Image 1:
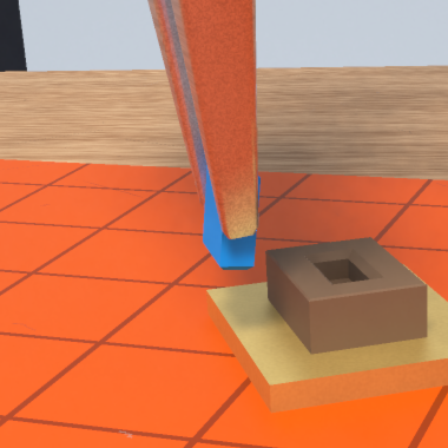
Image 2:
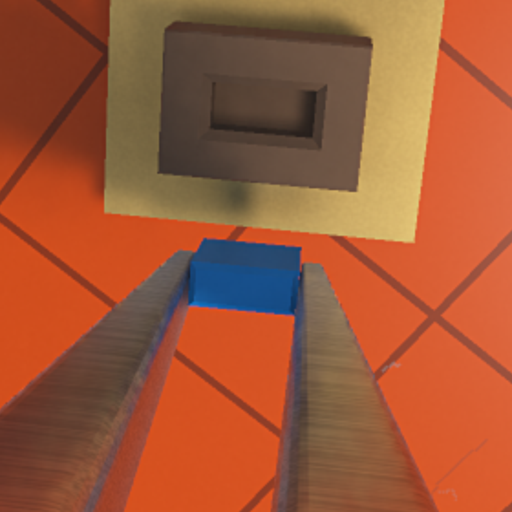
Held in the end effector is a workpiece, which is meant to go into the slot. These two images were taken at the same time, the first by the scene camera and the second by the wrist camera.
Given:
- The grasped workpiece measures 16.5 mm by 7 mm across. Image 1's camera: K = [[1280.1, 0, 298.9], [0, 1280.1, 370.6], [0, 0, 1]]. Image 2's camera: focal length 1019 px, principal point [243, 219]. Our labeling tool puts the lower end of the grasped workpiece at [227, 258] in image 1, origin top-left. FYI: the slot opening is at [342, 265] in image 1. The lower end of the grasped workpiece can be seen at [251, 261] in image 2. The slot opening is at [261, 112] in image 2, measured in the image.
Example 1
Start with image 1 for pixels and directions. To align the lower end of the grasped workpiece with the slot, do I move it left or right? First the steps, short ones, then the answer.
Leading end at [227, 258], slot at [342, 265]
Gap along the axis ≈ 5.0 mm
Pushed straight in, it lands at [228, 281]
Its miss has a component of 114.2 px left
Scale that way ≈ 4.78 px/mm
Offset = 114.2 / 4.78 = 23.9 mm
Answer: Right
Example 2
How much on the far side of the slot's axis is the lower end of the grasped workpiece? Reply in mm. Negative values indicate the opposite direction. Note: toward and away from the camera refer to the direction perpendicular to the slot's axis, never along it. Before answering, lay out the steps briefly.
Image 1: leading end at [227, 258], slot at [342, 265]
Image 2: leading end at [251, 261], slot at [261, 112]
Let g be the gap along the axis, d the offset away from image 1's camera, and s the offset to the right in image 1
s ≈ -23.9 mm
In image 1 it looks 2.3 mm out along the axis: 0.95 g + 0.32 d + 0.01 s = 2.3
In image 2 it looks 7.9 mm across the axis (right is positive): -1.0 d - 0.05 s = 7.9
Solving: g = 4.9 mm, d = -6.7 mm
Answer: -6.7
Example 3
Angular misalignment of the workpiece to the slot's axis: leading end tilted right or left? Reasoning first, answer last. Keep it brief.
Leading end at [227, 258]
10 mm back along its center line: [230, 211]
If it were straight, that would be at [224, 211]
The difference has a component of 6.3 px right
At about 4.95 px/mm, that's 6.3 / 4.95 = 1.3 mm
Its tail end leans asin(1.3 / 10) = 7° that way, so its leading end points left
Answer: Left
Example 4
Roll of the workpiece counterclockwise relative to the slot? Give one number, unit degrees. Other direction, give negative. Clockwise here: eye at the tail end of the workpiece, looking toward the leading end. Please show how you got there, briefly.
Across its leading end, its midline runs from [215, 258] to [239, 258]
Matched to the slot, that would run from [215, 258] to [239, 258]
So it's rolled about 0°
Answer: 0
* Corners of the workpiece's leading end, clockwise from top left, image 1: [207, 247], [231, 247], [247, 269], [223, 269]
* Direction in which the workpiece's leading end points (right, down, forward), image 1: [-0.09, 0.92, 0.38]
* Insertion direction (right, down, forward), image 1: [0.04, 0.92, 0.40]
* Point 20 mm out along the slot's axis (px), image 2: [251, 138]
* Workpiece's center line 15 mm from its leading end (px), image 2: [245, 282]
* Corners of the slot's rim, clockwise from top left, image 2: [211, 83], [316, 92], [312, 140], [208, 131]
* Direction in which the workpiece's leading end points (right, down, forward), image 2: [0.07, -0.18, 0.98]
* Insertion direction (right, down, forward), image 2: [0.10, -0.30, 0.95]
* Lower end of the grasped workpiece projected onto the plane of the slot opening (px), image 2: [253, 251]
